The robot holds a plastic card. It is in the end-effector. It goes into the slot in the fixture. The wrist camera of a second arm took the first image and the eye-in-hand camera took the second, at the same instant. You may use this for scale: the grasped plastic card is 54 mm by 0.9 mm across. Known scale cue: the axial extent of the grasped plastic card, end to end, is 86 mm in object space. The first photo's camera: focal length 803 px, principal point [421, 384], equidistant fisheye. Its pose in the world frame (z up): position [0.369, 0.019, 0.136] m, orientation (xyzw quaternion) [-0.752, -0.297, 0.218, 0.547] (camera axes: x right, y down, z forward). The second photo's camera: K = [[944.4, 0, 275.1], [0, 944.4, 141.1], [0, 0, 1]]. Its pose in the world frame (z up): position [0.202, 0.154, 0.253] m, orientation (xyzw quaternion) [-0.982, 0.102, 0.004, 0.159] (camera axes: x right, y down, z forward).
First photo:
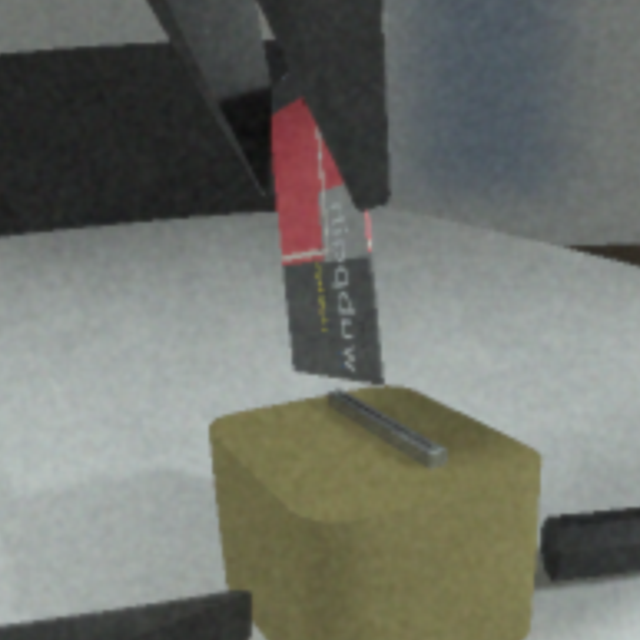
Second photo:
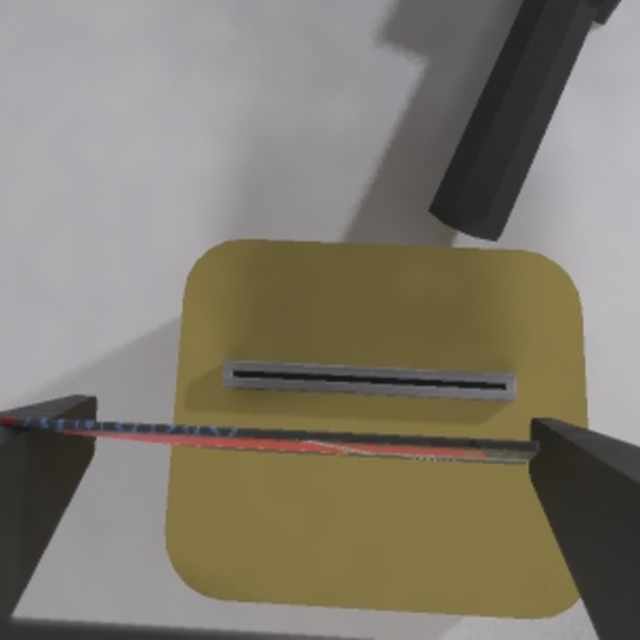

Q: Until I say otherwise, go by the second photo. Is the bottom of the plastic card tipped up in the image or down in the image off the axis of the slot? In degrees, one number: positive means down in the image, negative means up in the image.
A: 2
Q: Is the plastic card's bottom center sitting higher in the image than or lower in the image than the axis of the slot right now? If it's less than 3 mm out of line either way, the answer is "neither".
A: lower
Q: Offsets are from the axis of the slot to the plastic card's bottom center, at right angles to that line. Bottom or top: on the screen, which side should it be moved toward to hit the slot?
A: top
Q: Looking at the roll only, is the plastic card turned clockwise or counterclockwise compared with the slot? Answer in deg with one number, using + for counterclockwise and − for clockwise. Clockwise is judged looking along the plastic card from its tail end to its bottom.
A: 0
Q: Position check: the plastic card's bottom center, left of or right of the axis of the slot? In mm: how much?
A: left, 0.9 mm
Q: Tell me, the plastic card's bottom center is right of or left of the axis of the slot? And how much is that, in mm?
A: left, 0.9 mm
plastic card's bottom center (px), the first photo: [333, 377]
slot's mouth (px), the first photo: [381, 417]
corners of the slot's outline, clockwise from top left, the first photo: [337, 393], [340, 392], [433, 446], [429, 447]
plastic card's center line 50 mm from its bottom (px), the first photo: [316, 191]
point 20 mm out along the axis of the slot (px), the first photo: [379, 348]
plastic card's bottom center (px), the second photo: [369, 454]
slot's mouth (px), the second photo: [368, 380]
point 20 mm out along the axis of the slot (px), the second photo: [374, 371]
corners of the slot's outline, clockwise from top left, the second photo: [237, 370], [500, 383], [500, 389], [237, 377]
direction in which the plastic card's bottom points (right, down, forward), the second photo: [0.22, 0.33, 0.92]
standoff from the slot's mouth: 14.0 mm
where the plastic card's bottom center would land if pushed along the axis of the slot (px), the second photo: [365, 454]
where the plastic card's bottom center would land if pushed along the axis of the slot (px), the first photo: [335, 426]
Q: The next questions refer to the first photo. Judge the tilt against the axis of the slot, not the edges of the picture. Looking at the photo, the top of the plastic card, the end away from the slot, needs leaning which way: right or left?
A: right
